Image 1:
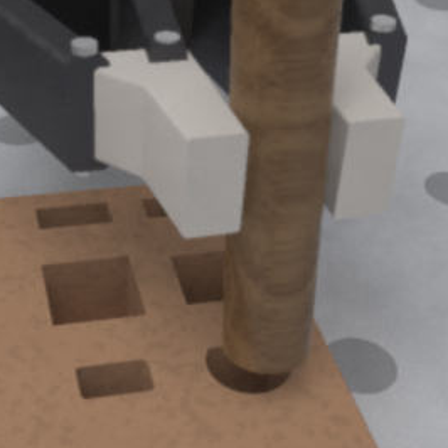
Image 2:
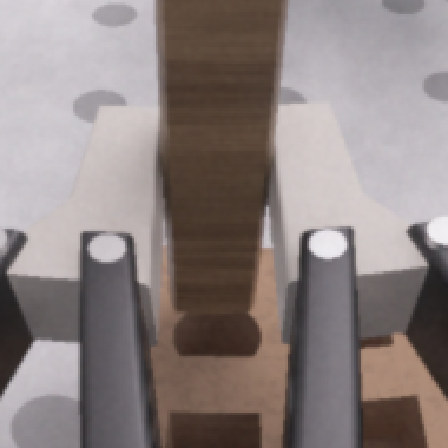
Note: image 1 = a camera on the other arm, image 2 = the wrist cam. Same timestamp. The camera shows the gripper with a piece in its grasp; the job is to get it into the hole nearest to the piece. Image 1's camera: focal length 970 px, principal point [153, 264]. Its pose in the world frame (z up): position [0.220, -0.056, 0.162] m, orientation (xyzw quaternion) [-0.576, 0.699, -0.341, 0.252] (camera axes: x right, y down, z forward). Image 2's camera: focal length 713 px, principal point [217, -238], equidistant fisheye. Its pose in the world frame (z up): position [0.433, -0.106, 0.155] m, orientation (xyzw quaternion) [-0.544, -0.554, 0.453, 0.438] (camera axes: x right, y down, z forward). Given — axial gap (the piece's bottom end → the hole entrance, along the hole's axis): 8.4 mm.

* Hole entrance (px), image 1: [248, 361]
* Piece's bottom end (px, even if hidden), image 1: [266, 349]
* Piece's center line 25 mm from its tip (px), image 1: [272, 238]
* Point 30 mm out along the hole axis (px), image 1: [265, 245]
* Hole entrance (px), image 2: [217, 336]
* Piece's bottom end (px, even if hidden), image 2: [212, 294]
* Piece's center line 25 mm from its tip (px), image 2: [214, 231]
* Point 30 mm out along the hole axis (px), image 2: [215, 250]
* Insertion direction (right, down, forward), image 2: [0.01, 0.98, 0.20]
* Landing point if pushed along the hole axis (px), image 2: [212, 316]
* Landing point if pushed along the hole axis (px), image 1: [261, 379]

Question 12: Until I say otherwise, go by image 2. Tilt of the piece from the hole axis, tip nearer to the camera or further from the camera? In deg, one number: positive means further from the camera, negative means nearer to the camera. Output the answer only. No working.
8

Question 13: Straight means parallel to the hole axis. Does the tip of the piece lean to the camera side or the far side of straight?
It leans to the far side, by 8°.

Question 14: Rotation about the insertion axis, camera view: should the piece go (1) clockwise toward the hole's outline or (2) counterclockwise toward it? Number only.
1

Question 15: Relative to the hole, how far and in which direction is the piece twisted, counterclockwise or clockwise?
It's twisted 2° counterclockwise.

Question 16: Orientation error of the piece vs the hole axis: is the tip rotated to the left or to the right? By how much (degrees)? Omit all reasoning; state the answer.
1° left

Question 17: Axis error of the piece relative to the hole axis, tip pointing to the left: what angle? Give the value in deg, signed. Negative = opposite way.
1

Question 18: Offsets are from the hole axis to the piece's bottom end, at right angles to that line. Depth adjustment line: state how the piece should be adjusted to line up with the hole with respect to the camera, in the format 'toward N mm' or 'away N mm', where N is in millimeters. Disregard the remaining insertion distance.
toward 5 mm

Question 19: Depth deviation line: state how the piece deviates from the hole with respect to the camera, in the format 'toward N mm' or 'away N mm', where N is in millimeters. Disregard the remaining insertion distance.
away 5 mm
